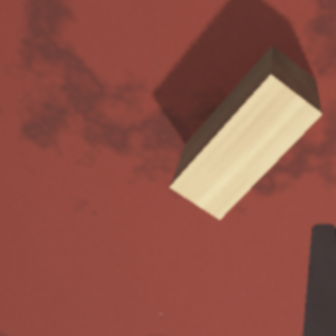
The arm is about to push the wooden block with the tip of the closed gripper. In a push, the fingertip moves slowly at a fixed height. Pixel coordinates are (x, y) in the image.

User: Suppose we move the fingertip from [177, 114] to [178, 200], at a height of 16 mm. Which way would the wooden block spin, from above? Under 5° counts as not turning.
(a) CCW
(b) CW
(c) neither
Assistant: a
